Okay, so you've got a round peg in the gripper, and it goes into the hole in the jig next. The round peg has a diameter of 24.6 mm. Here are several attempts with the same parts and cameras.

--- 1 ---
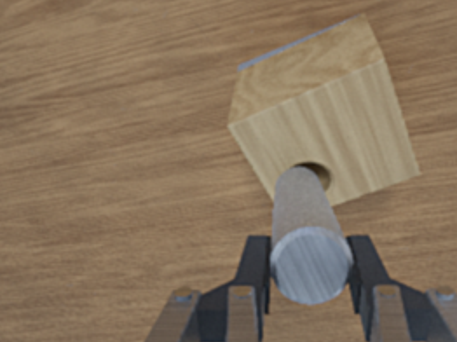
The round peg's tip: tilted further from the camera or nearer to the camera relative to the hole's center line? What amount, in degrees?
further, 24°
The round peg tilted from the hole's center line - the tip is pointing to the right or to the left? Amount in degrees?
left, 2°
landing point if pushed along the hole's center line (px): (297, 182)
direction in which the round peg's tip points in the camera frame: [-0.03, -0.29, 0.96]

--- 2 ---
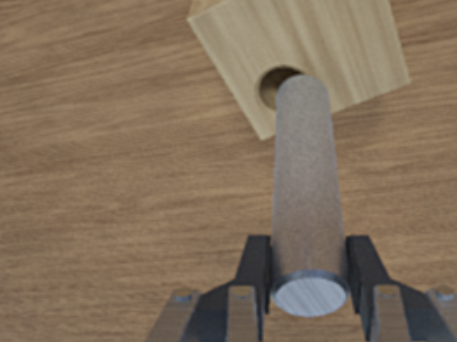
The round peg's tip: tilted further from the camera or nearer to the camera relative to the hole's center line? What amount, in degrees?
0°
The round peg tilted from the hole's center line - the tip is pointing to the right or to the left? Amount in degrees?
0°
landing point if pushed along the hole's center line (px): (302, 90)
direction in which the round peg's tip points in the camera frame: [-0.01, -0.74, 0.67]

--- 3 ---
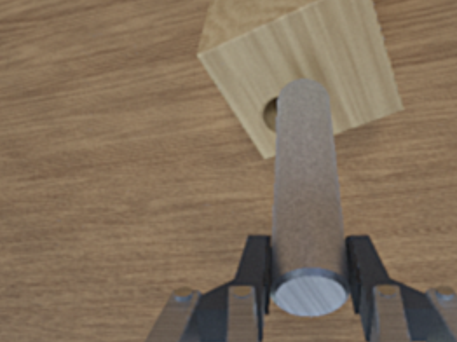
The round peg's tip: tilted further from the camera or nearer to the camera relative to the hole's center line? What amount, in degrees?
further, 3°
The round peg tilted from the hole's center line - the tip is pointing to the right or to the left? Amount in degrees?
0°
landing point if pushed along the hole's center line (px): (302, 88)
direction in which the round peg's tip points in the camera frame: [-0.01, -0.73, 0.68]
